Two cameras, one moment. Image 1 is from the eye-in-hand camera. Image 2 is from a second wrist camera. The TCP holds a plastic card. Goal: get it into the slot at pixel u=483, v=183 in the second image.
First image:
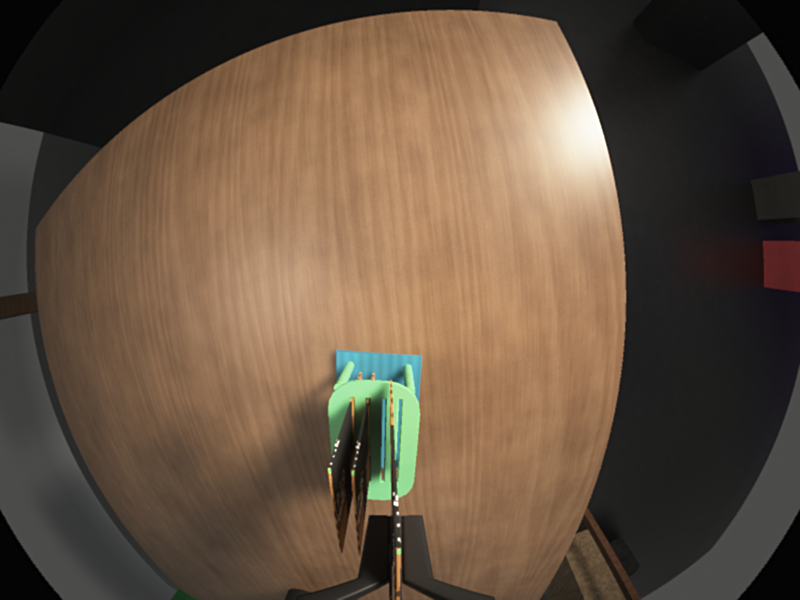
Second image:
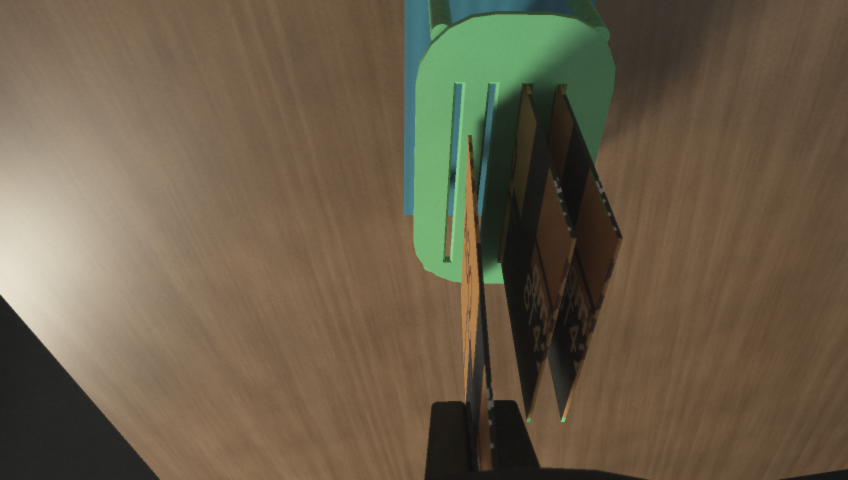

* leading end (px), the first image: (391, 429)
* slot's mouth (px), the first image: (383, 445)
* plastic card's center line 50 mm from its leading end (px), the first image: (393, 505)
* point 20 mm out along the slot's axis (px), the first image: (381, 470)
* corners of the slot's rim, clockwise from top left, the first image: (382, 400), (385, 401), (383, 480), (381, 480)
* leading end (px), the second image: (465, 222)
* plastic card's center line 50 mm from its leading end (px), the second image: (474, 382)
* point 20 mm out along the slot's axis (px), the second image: (491, 235)
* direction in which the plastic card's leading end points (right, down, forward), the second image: [0.02, -0.66, 0.75]
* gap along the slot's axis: 2.1 mm
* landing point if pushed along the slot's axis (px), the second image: (465, 217)
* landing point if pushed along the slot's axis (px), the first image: (391, 427)
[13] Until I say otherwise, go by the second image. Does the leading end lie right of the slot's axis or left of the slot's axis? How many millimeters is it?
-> left, 5.8 mm
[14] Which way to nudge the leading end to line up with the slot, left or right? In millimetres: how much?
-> right, 5.8 mm
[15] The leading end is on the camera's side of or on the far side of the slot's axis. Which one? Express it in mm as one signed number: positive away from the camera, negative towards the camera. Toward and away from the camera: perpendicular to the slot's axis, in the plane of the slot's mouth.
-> +10.4
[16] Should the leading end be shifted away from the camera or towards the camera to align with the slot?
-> towards
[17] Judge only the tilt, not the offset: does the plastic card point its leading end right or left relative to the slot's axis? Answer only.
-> right
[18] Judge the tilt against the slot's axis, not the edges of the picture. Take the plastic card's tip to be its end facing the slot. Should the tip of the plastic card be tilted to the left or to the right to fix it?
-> The tip should be tilted to the left.
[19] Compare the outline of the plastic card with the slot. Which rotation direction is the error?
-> Counterclockwise
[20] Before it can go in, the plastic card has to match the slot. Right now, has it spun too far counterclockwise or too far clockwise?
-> counterclockwise
